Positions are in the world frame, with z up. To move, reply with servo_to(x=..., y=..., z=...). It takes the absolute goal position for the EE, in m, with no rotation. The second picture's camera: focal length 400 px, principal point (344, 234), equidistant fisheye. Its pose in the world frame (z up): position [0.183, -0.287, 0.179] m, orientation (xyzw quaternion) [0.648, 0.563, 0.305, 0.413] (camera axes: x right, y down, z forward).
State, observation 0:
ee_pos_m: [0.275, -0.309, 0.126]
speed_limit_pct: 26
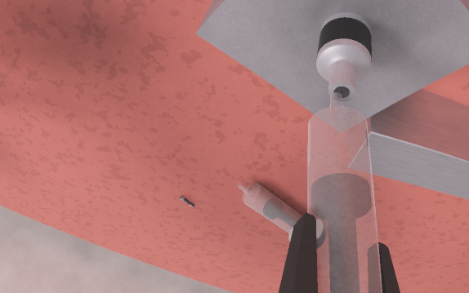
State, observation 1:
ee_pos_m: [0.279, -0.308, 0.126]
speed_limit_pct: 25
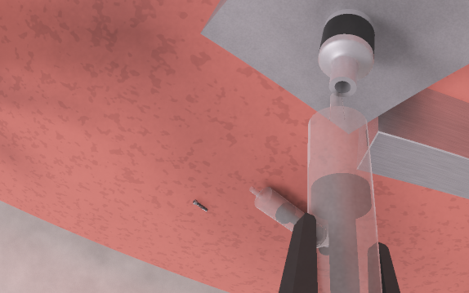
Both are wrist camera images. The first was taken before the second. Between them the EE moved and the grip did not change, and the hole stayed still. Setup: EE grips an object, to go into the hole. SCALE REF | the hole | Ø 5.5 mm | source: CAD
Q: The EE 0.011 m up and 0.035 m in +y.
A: servo_to(x=0.279, y=-0.273, z=0.137)
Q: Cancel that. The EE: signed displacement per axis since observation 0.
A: [0.004, 0.001, 0.000]
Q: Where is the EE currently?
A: [0.279, -0.308, 0.126]
